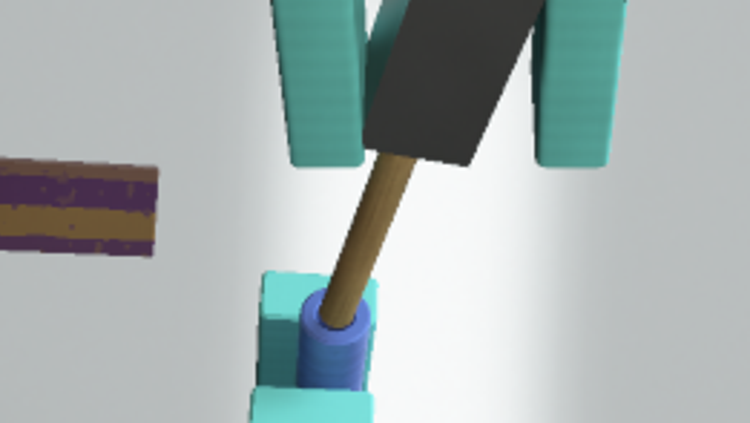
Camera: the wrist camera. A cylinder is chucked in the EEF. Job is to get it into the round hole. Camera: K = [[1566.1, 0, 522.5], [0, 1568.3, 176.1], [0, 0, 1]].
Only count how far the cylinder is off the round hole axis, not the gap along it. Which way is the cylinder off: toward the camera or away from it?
Toward the camera, 1.7 mm.

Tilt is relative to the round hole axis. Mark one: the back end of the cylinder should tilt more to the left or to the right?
left

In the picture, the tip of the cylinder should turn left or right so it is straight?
right

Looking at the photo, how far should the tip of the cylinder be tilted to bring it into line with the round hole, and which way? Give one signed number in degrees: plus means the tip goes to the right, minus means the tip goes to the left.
9°
